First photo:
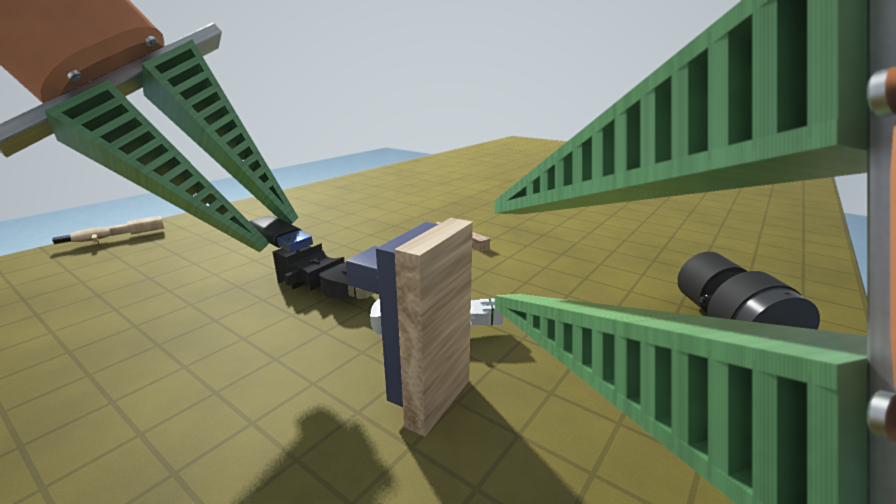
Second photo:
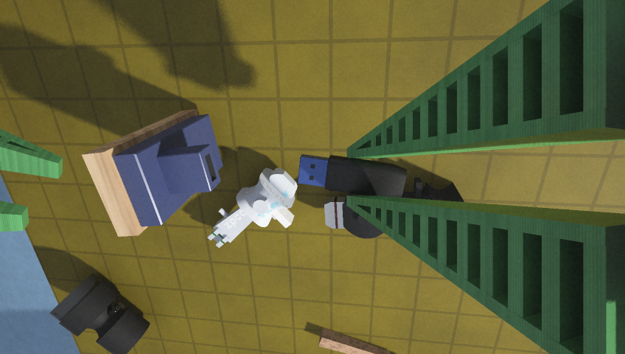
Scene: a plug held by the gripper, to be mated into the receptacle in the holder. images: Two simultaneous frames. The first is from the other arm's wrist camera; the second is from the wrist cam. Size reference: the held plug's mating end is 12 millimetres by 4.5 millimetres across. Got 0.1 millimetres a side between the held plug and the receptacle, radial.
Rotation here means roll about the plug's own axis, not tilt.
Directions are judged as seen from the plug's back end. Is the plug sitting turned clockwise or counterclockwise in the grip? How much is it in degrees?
21 deg counterclockwise
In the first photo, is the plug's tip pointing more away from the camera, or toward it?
Toward
